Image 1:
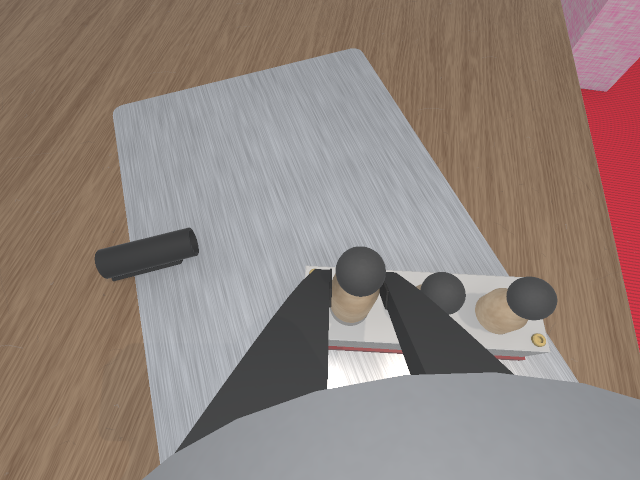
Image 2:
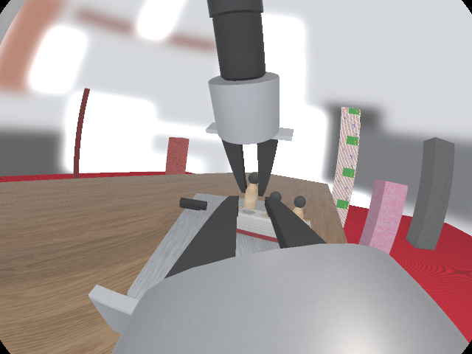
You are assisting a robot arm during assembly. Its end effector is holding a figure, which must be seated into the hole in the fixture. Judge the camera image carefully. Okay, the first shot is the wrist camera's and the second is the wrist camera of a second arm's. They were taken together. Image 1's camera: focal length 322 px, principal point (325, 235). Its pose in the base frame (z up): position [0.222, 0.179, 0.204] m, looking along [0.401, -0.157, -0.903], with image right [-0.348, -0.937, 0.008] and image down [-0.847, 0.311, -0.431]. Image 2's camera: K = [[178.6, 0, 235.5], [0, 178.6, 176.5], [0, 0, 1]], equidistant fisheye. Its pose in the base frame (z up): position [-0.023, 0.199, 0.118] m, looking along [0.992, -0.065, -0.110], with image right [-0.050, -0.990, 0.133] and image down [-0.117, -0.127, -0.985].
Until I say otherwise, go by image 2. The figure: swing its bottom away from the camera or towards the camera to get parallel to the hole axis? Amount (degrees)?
0°

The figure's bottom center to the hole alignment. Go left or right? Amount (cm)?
0.00 cm
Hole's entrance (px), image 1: (349, 305)
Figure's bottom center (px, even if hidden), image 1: (350, 302)
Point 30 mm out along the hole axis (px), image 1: (354, 289)
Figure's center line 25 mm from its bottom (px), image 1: (354, 288)
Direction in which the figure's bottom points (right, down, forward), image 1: [-0.01, 0.43, 0.90]
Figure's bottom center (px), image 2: (249, 207)
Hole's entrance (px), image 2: (249, 211)
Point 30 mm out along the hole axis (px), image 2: (251, 194)
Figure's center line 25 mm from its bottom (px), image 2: (252, 192)
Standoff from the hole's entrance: 0.75 cm
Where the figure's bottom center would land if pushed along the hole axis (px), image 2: (249, 211)
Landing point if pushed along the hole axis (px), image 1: (349, 305)
